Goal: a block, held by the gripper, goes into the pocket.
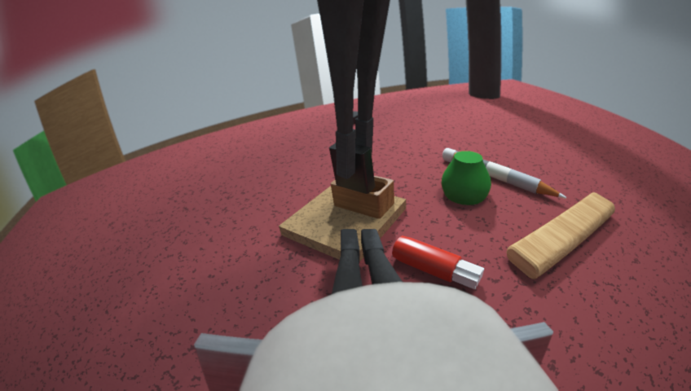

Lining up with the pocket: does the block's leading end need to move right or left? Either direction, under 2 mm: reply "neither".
Right

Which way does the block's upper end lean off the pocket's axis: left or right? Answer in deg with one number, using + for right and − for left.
-2

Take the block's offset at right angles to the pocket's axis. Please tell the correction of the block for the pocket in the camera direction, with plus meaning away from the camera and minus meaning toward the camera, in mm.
+6.0 mm

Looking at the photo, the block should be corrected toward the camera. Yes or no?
No
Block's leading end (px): [355, 185]
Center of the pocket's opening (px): [361, 181]
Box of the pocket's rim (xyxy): [336, 172, 387, 191]
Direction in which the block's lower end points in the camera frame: [0.15, 0.81, 0.57]
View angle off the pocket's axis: 61°

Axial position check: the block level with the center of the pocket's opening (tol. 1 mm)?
Yes
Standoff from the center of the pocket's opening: 0.5 mm
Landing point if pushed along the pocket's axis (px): [355, 186]
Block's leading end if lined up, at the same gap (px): [361, 181]
